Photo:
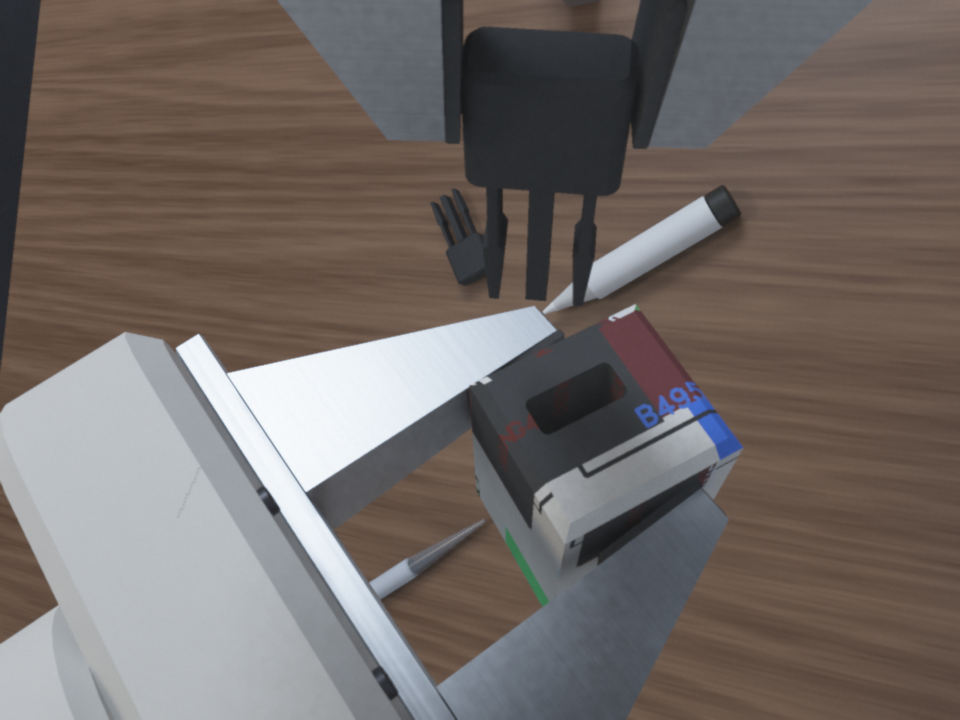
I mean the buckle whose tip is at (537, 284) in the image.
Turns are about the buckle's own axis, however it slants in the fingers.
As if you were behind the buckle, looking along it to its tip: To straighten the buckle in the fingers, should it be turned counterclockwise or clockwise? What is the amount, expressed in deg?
6° counterclockwise
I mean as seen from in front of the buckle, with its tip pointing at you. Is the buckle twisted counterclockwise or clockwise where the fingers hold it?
counterclockwise
